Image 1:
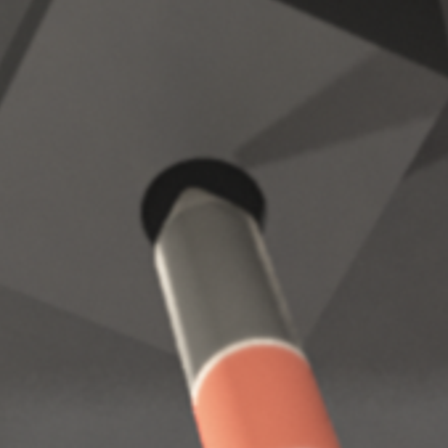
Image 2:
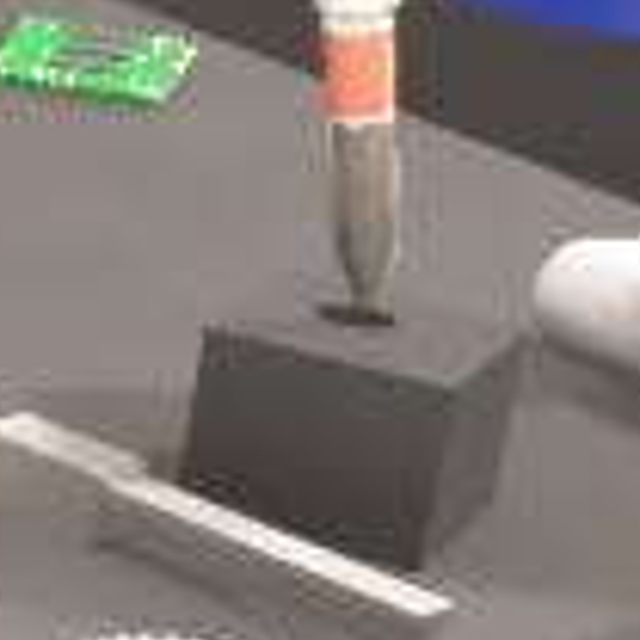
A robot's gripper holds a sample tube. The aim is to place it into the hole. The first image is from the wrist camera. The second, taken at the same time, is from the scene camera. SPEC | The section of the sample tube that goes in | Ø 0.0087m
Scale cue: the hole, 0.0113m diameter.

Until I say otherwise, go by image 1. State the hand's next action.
Tilt the sample tube's back end 12.0° left, pivoting on its leading end. Shift the sample tube 1.1 mm right and 2.8 mm to the far side. Then guide it straight in.
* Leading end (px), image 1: [192, 198]
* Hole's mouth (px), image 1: [203, 213]
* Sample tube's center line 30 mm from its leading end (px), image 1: [262, 417]
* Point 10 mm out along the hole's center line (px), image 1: [199, 277]
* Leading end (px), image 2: [367, 307]
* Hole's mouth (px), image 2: [355, 316]
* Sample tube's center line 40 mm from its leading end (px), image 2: [357, 21]
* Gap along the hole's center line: 2.3 mm
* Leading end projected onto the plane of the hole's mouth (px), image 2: [364, 323]
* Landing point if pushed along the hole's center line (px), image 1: [193, 185]

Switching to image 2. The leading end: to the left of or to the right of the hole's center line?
Right

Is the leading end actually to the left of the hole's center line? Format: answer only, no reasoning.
No

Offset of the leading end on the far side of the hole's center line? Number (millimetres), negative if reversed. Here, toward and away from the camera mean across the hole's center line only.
-2.7

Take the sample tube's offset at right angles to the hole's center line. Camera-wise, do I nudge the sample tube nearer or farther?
farther
